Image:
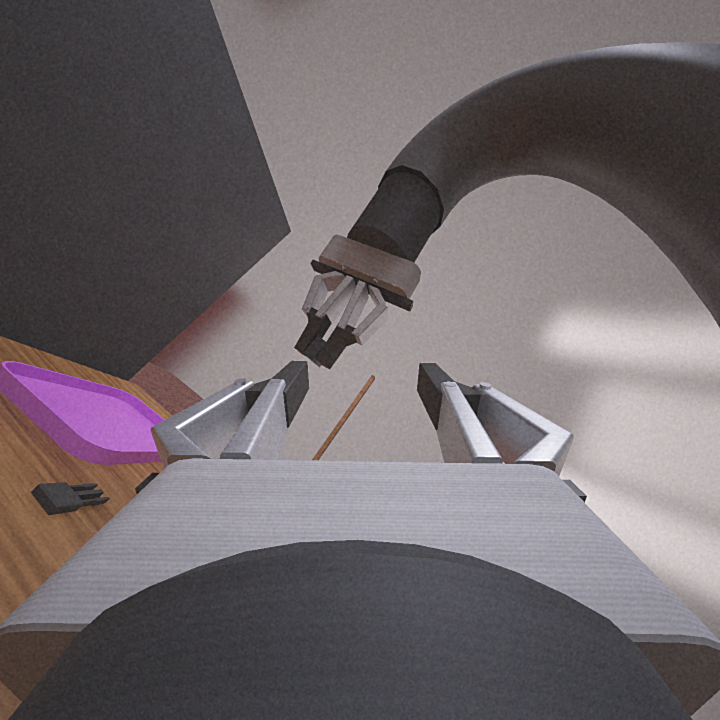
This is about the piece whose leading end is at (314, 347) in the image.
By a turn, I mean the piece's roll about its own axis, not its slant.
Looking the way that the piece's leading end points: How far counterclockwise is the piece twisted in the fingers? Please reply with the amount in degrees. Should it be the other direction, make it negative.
9
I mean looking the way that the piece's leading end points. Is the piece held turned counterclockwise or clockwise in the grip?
Counterclockwise
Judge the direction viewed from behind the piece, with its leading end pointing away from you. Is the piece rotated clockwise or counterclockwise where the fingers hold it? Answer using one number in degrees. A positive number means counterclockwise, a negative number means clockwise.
9
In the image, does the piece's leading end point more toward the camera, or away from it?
Toward
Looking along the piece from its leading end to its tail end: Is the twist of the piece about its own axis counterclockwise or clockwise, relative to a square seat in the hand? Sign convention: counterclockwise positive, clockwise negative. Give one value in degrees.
-9
